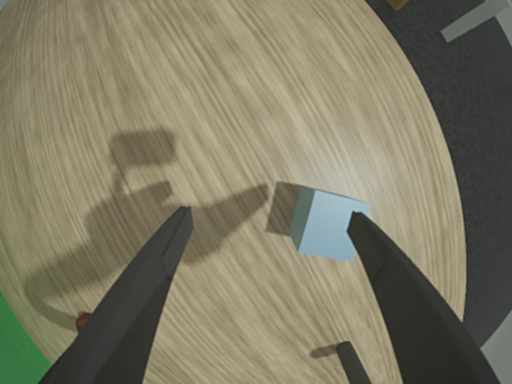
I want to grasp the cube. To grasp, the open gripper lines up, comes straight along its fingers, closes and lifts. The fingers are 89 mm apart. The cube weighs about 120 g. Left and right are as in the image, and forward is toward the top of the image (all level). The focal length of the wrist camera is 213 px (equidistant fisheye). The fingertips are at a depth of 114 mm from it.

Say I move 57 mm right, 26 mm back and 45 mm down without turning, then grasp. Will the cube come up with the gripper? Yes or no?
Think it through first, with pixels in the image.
Open fingertips: [283, 236] and [381, 234]
Their height above the table: 51 mm
Way in: clear.
The fingers overlap it by 3 mm from their tips.
Width at the pads: 53 mm
Once gripped, the pads press on it about 15° from head-on.
Weight: about 120 g
Center of mass: [326, 220]
The pads can hold that.
Answer: Yes
